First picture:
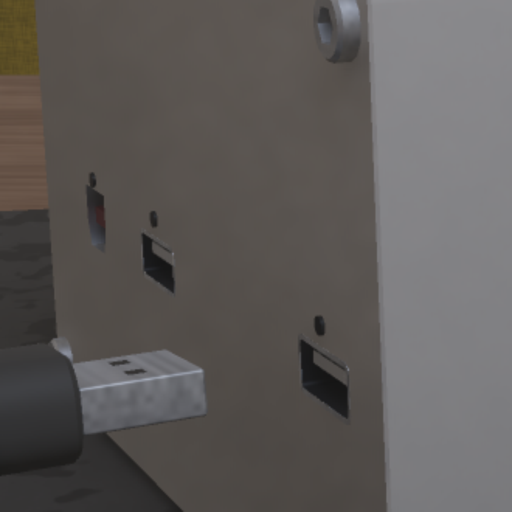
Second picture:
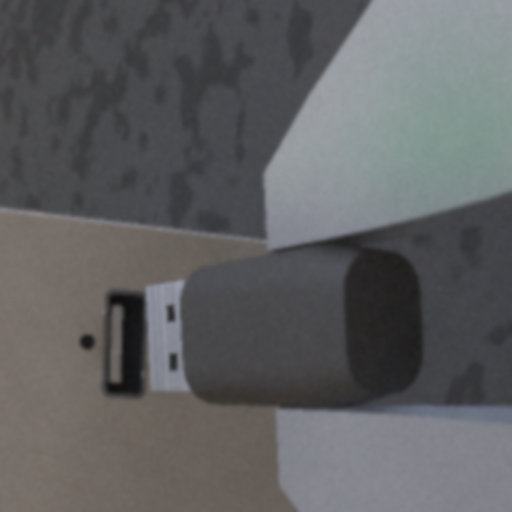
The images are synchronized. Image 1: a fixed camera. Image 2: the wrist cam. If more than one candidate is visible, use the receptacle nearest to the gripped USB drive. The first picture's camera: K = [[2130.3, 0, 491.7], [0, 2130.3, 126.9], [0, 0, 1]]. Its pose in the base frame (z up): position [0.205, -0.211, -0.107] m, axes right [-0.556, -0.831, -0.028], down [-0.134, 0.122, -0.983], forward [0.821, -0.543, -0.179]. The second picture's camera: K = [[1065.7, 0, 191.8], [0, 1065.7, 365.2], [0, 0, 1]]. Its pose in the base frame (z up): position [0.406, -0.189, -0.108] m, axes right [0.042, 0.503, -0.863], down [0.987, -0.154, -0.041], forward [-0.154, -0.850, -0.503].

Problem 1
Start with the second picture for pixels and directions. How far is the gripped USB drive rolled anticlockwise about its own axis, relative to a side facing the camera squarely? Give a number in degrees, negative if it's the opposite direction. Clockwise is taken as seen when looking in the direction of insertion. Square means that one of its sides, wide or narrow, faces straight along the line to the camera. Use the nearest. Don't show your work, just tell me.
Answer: -2
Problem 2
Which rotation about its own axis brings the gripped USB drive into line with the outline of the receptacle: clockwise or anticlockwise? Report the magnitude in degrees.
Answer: 5° clockwise
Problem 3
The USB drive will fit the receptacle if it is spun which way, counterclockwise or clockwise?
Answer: clockwise
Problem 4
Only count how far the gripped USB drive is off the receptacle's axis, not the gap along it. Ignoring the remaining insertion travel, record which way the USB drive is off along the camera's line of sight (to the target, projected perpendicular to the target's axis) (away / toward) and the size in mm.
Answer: Toward, 1.9 mm
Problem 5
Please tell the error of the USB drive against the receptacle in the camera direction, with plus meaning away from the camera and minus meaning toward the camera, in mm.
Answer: -1.9 mm
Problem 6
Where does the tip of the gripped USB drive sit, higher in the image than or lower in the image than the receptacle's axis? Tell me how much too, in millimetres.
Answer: 0.3 mm higher
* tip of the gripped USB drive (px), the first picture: [187, 381]
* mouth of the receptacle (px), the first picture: [323, 378]
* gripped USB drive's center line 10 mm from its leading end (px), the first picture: [84, 398]
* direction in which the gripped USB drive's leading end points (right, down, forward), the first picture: [0.90, -0.10, 0.42]
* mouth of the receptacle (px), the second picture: [125, 344]
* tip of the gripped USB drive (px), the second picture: [165, 338]
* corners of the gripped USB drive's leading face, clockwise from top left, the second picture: [145, 286], [179, 286], [184, 389], [150, 392]
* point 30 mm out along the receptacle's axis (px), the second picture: [257, 334]
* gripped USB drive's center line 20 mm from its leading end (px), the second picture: [263, 331]
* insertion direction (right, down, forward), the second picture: [-0.50, 0.01, 0.86]
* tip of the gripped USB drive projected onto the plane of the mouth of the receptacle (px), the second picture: [111, 342]
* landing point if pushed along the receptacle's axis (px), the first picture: [323, 360]
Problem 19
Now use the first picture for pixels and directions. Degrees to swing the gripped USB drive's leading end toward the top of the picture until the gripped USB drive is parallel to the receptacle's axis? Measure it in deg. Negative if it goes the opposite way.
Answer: 0
